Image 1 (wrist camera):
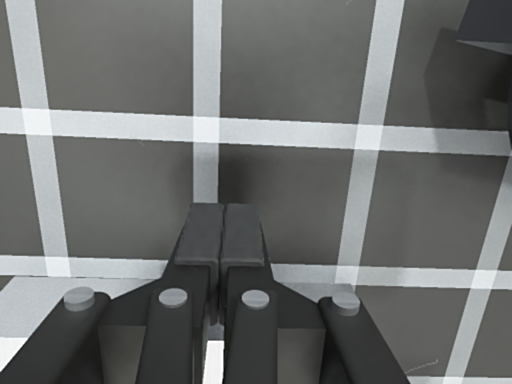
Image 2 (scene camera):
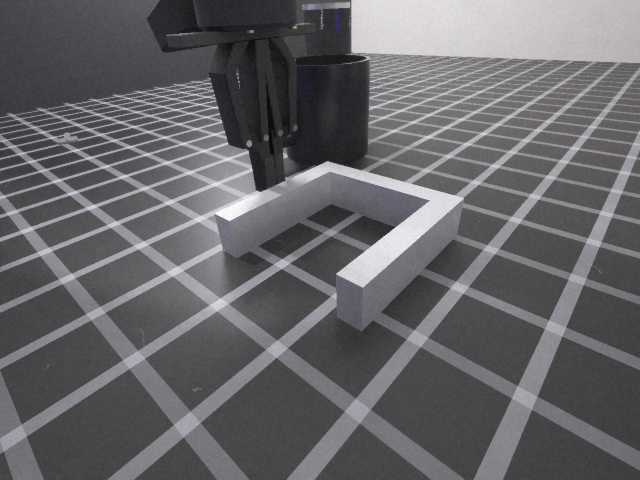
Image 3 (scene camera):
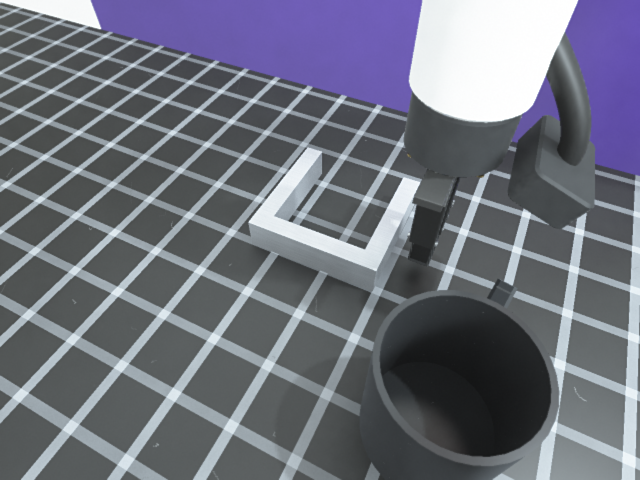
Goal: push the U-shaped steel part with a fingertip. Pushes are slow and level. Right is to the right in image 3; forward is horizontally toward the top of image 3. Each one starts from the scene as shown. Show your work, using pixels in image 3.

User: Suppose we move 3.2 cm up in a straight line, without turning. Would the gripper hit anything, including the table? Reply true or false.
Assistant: Path of the gripper's tip: [420, 255] to [428, 229]
Height above the table: 1.2 cm to 4.4 cm
Nothing is in the way.
Answer: false

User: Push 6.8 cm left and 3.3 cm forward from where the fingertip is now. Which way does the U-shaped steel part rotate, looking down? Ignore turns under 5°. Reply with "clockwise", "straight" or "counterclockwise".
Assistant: Center of mass: [331, 222]
Path: [420, 255] to [335, 224]
The line of the push goes through the center of mass.
That leaves almost no lever to turn it.
Answer: straight

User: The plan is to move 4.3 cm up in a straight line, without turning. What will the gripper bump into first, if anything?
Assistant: Path of the gripper's tip: [420, 255] to [431, 218]
Height above the table: 1.2 cm to 5.6 cm
Nothing is in the way.
Answer: Nothing

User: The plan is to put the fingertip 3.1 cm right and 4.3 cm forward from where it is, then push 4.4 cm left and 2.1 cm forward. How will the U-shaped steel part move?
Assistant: Center of mass: [331, 222]
Path: [448, 216] to [395, 199]
Looking along the push, its line passes 5.2 cm right of the center of mass.
Pushing on the right turns it counterclockwise.
Answer: It slides, and turns counterclockwise by about 10° (seen from above).

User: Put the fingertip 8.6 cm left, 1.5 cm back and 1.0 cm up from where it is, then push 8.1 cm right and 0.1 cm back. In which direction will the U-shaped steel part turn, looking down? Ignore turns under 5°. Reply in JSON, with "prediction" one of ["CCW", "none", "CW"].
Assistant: Center of mass: [331, 222]
Path: [313, 263] to [419, 264]
Looking along the push, its line passes 5.0 cm right of the center of mass.
Pushing on the right turns it counterclockwise.
Answer: {"prediction": "CCW"}
